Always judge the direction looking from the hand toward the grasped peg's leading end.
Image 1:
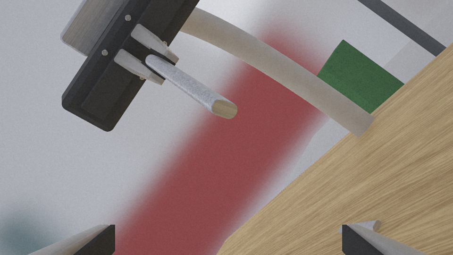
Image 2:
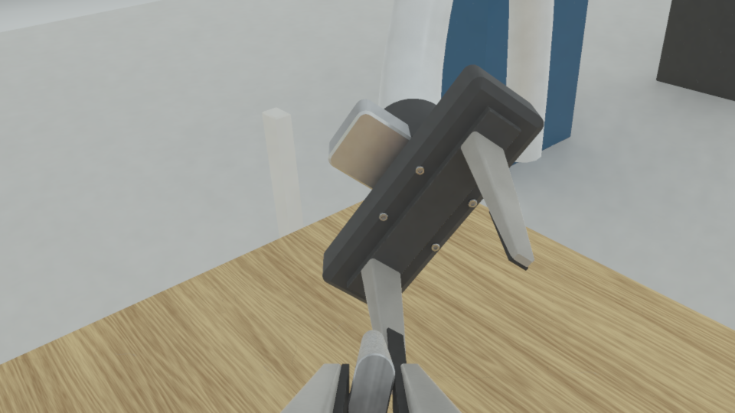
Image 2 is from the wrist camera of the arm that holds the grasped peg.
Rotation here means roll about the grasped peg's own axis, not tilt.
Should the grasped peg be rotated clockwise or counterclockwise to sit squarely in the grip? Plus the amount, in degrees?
counterclockwise, 13°

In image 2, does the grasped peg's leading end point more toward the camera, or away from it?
away

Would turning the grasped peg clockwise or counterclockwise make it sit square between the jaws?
counterclockwise
